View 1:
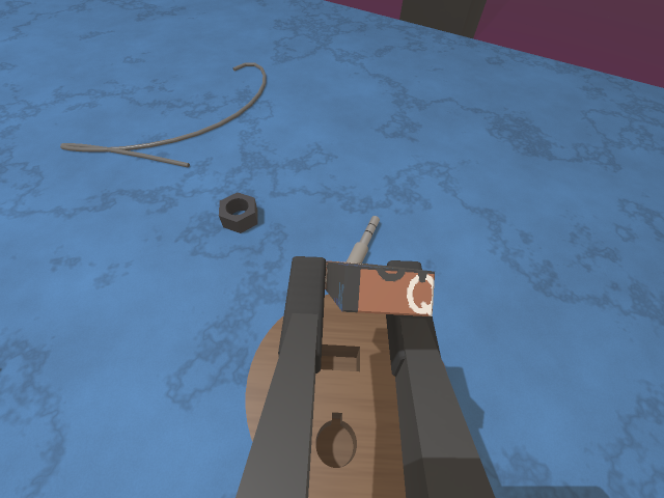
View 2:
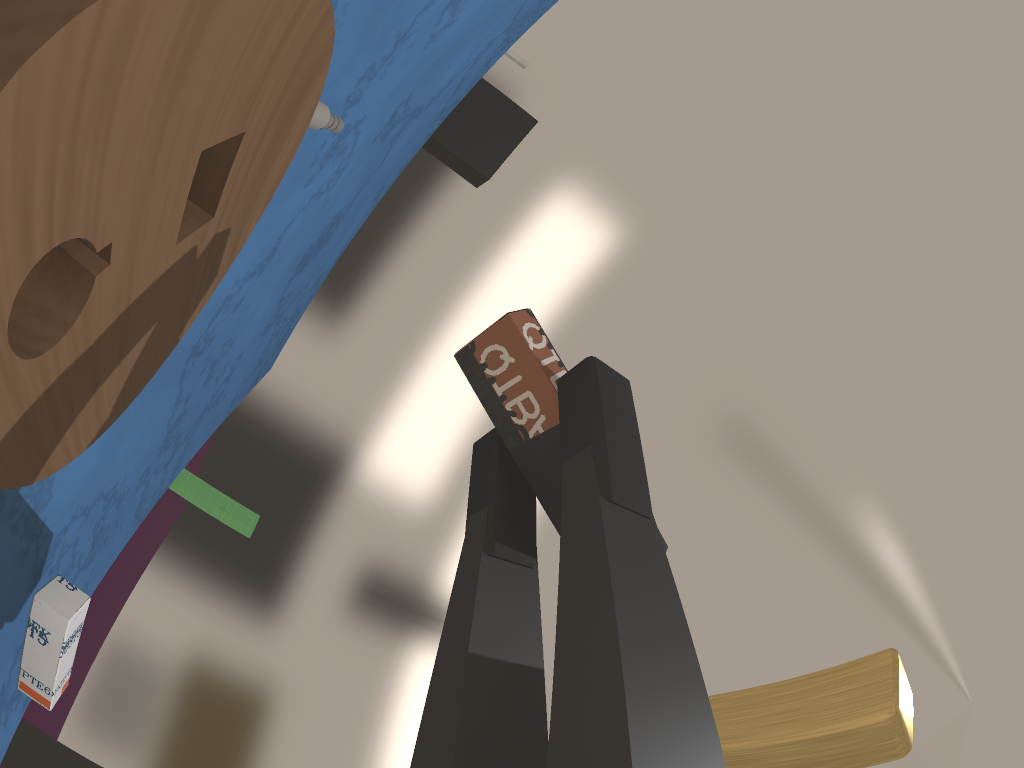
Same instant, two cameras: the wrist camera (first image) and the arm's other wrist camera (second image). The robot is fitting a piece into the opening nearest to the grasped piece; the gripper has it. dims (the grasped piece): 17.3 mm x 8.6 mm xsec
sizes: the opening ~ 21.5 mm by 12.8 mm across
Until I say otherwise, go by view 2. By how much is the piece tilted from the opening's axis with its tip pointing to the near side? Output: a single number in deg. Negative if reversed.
-25

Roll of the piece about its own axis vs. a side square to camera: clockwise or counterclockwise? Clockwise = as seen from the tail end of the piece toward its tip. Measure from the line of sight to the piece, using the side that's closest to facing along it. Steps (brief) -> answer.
Across its tip, its midline runs from (465, 349) to (517, 310)
Square to the camera, that would run from (457, 350) to (523, 311)
So it's rolled about 34° counterclockwise
=> counterclockwise

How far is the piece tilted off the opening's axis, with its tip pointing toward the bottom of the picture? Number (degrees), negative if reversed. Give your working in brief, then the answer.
Tip at (490, 330)
20 mm back along its center line: (538, 412)
If it were straight, that would be at (559, 381)
The difference has a component of 37.4 px toward the bottom of the picture
At about 4.58 px/mm, that's 37.4 / 4.58 = 8.2 mm
Its tail end leans asin(8.2 / 20) = 24° that way, so its tip points toward the top of the picture
=> -24

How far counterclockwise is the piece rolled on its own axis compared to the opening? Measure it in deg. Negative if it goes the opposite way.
1

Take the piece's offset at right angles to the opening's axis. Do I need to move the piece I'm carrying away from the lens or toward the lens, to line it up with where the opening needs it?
I need to move it toward the lens.

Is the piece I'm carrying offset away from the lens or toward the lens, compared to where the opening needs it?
It's offset away from the lens.

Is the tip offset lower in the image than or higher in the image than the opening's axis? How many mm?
higher, 8.8 mm

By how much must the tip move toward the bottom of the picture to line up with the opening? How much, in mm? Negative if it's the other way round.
8.8
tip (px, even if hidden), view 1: (344, 273)
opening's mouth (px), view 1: (339, 357)
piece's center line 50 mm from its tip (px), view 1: (376, 286)
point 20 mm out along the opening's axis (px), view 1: (341, 345)
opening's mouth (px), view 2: (208, 188)
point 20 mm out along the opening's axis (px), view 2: (287, 243)
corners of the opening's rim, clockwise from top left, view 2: (201, 151), (245, 131), (214, 217), (175, 245)
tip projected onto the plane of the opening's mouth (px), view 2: (248, 160)
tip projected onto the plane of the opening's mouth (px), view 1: (337, 333)

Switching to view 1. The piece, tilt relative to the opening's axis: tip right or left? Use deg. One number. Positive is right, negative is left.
-9

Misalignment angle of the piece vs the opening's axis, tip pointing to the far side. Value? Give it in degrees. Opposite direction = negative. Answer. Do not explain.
33

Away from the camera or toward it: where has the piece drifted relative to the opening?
Away from it

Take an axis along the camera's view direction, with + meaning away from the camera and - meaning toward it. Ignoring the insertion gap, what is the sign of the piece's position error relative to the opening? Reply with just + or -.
+
